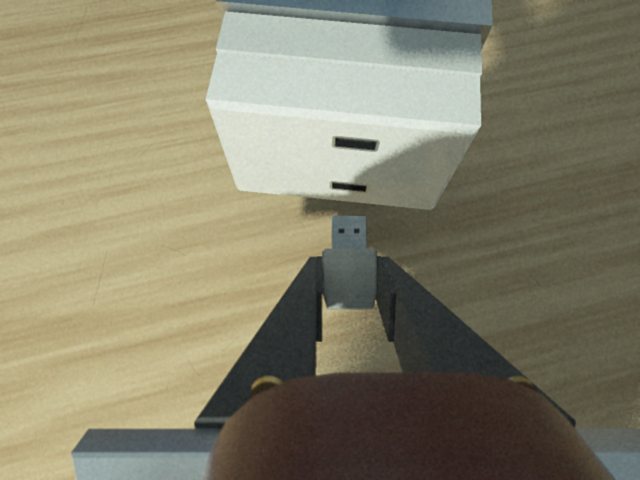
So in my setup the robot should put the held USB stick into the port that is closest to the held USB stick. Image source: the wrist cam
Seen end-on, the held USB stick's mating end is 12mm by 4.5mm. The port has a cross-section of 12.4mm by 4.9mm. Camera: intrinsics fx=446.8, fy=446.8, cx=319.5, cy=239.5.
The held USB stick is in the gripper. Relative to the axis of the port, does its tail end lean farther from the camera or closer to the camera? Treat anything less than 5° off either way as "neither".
farther

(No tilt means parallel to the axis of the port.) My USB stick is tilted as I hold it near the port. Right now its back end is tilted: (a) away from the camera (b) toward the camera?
a

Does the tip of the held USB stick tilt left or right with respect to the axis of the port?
left

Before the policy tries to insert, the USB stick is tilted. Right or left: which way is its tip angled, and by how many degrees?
Left, 6 degrees

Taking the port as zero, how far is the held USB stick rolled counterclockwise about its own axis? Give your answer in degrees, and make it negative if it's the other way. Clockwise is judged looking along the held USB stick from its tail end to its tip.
0

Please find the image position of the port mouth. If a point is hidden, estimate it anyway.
(349, 187)

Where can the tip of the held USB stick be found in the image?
(348, 217)

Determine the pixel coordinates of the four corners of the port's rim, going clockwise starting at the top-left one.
(332, 181), (367, 185), (365, 191), (331, 188)

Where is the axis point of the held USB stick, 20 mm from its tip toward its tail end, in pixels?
(349, 273)

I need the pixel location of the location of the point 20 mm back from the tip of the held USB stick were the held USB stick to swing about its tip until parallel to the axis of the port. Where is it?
(343, 271)

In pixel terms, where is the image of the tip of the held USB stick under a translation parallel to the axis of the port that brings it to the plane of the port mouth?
(351, 188)
